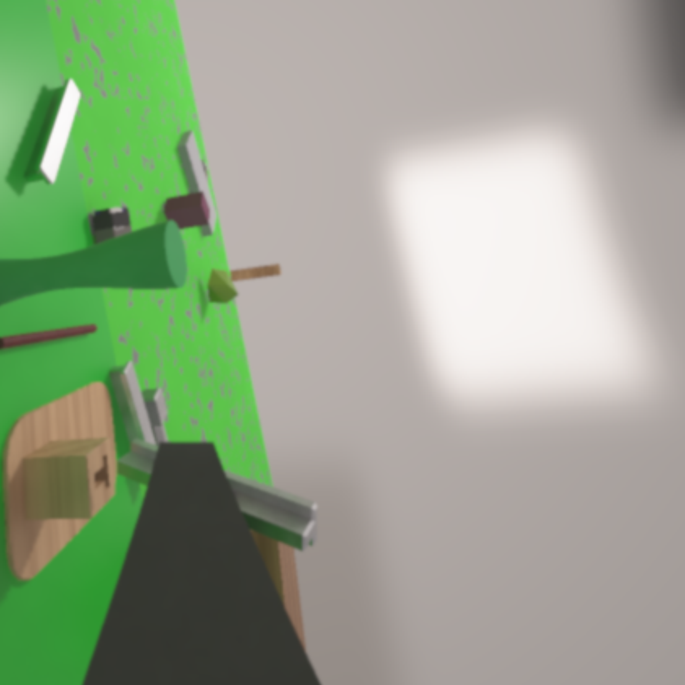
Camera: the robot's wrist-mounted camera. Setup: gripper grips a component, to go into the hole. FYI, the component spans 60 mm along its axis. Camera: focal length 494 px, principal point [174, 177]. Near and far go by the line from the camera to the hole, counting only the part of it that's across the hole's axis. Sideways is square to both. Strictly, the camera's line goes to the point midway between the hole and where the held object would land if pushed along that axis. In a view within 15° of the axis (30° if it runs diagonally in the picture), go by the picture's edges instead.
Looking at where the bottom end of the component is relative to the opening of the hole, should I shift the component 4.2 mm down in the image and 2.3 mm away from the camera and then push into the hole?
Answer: Not yet. Tilt the component's tail end 17° up in the image and 12° away from the camera, pivoting on its tip. Twist it 8° clockwise, as seen from its tail end. Then make that move, and guide it straight in.
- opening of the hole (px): [101, 475]
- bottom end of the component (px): [125, 459]
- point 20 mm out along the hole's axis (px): [159, 473]
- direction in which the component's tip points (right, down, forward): [-0.83, 0.01, 0.56]
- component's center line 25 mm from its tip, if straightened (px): [200, 456]
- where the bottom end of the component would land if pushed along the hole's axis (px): [98, 460]
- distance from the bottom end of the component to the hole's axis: 4.9 mm
